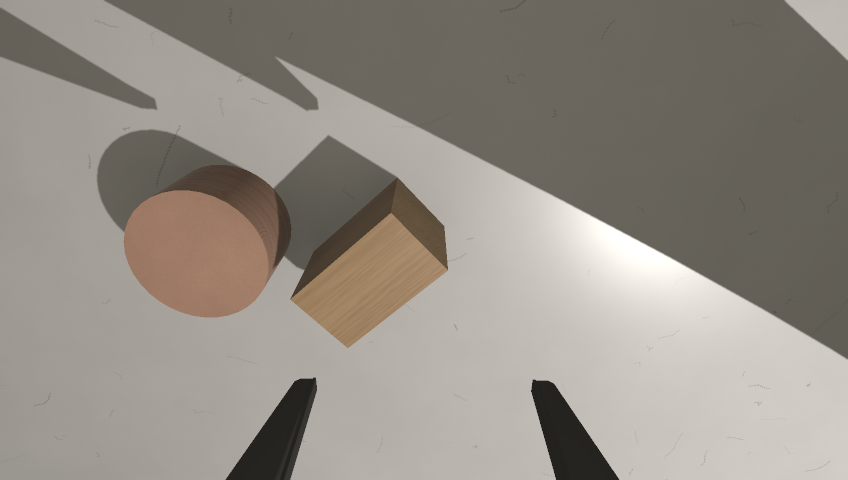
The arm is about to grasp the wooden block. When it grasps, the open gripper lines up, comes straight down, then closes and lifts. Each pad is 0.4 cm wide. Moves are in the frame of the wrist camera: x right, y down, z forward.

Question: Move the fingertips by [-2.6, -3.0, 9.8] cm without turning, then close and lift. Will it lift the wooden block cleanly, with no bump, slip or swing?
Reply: Yes.

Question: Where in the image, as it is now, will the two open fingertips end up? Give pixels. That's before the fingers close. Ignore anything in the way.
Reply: [309, 262] and [435, 263]

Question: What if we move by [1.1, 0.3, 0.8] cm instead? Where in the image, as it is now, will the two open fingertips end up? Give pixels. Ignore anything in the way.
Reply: [358, 384] and [561, 386]

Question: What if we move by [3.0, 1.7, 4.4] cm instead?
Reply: [421, 393] and [583, 394]
